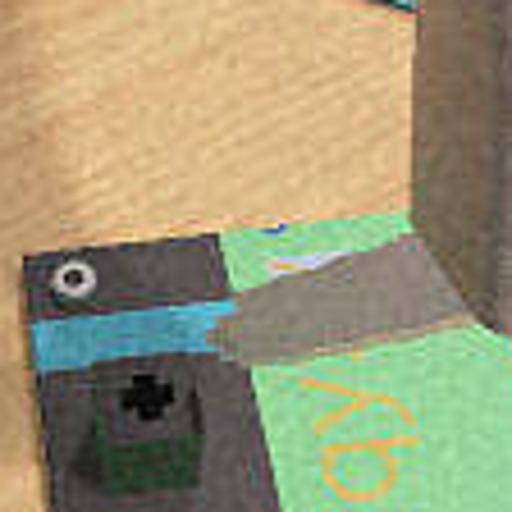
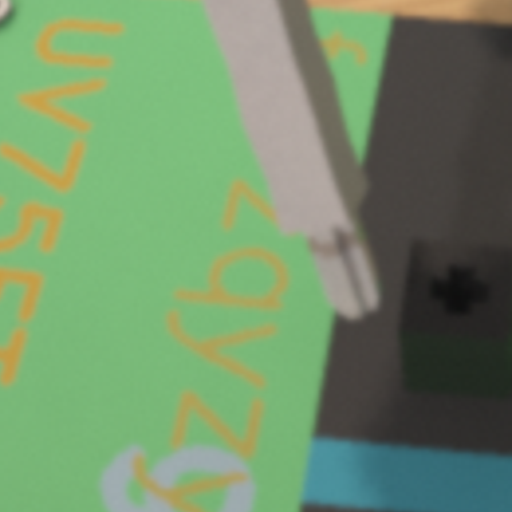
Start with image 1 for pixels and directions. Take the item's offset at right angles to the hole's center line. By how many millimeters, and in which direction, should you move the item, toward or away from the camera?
5.9 mm toward the camera
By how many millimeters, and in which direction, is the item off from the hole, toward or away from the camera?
5.9 mm away from the camera
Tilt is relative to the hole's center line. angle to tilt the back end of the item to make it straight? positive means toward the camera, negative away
-23°
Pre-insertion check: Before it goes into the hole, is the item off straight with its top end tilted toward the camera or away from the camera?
Its top end is tilted 23° toward the camera.
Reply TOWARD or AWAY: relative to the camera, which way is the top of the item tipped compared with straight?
TOWARD
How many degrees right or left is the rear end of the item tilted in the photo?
23° right.
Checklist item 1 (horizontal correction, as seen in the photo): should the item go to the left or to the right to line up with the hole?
Left
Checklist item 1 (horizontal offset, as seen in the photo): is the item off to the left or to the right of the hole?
Right
